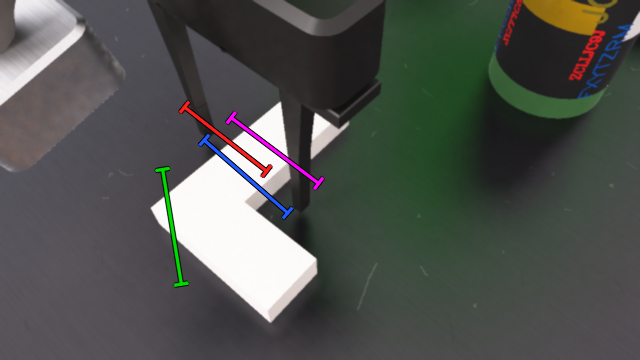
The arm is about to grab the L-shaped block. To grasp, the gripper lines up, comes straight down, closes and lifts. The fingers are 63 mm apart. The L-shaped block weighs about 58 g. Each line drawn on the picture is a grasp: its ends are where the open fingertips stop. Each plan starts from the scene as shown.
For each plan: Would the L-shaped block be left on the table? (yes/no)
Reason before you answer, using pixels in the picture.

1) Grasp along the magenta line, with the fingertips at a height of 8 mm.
Open fingertips: [231, 117] and [318, 183]
Way in: clear.
The fingers overlap it by 6 mm from their tips.
Width at the pads: 29 mm
Once gripped, the pads press on it head-on.
Weight: about 58 g
Center of mass: [258, 188], 25 mm horizontally from the middle of where it's gripped
The pads can hold that.
Answer: no

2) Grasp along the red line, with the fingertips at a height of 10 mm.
Open fingertips: [184, 107] and [266, 171]
Way in: a finger hits the L-shaped block at [271, 163].
Answer: yes

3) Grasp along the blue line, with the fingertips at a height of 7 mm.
Open fingertips: [204, 140] and [287, 212]
Way in: clear.
The fingers overlap it by 8 mm from their tips.
Width at the pads: 29 mm
Once gripped, the pads press on it head-on.
Weight: about 58 g
Center of mass: [258, 188], 11 mm horizontally from the middle of where it's gripped
The pads can hold that.
Answer: no
